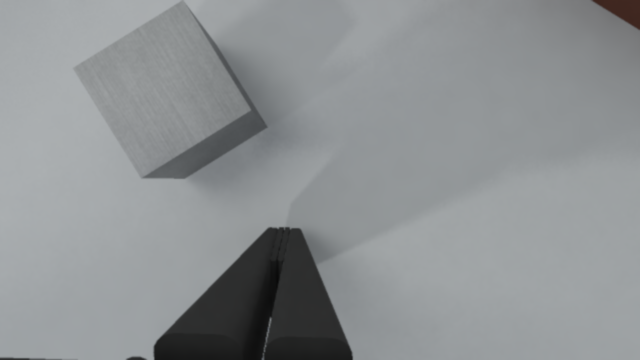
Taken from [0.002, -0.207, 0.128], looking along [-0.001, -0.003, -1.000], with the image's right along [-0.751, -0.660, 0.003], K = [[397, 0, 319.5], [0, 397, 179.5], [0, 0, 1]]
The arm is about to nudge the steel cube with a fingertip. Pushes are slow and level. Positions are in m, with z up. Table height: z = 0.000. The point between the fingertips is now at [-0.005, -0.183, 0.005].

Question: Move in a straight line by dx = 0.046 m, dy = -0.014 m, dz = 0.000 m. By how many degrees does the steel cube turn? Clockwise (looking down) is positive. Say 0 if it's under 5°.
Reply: 0
